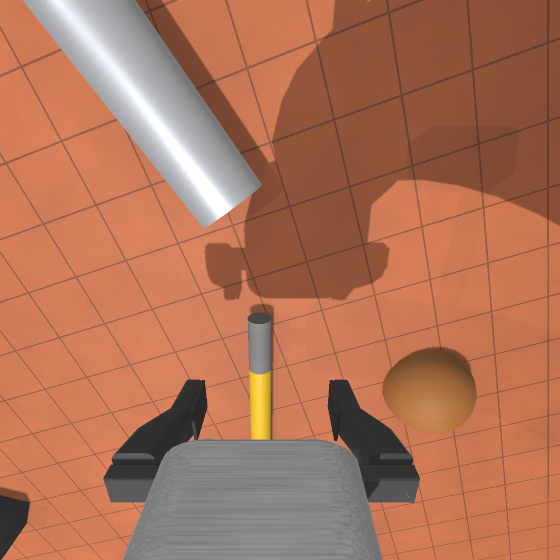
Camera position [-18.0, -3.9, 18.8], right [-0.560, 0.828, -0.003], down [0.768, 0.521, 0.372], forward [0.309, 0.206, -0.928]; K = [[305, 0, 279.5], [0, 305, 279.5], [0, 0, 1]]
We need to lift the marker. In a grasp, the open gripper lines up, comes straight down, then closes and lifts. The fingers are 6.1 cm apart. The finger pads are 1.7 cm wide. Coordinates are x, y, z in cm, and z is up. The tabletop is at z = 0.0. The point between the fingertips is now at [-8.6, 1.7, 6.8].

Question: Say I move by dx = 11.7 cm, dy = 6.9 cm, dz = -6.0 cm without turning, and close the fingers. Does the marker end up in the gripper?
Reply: Yes.

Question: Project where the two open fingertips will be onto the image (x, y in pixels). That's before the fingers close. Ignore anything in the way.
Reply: [227, 468] and [298, 468]

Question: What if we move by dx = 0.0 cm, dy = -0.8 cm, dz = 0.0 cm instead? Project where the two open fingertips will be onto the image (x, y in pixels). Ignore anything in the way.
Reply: [192, 386] and [315, 386]

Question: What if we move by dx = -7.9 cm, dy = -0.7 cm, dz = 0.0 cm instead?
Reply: [284, 262] and [430, 262]
